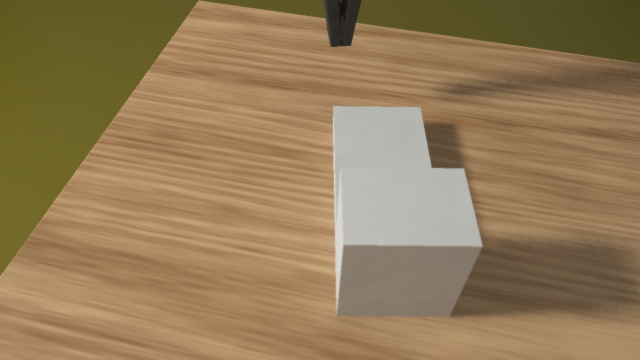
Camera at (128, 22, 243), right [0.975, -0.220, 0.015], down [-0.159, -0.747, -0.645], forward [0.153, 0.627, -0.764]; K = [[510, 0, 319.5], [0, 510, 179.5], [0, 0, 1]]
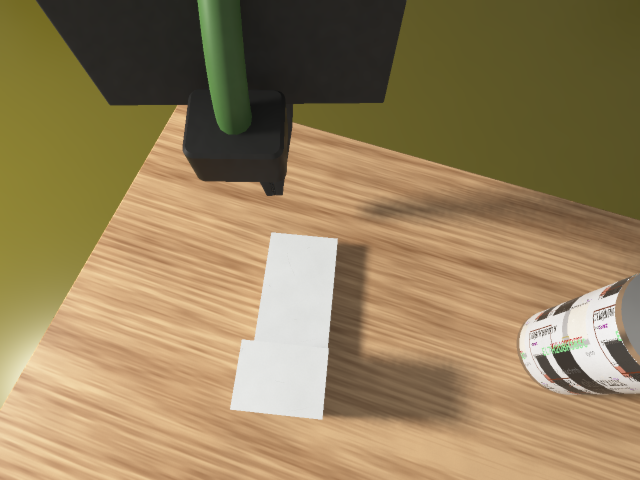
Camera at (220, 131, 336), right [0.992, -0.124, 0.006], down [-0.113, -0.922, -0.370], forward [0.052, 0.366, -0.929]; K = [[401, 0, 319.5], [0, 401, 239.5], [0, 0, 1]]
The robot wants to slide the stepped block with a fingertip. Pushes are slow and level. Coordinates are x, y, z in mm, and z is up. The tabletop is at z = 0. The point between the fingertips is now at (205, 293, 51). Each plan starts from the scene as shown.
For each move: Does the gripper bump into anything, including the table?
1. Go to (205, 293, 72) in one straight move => No
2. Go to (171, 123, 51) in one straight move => Yes
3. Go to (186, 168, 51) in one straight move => Yes
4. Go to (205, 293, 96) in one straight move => No
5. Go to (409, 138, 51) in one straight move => Yes
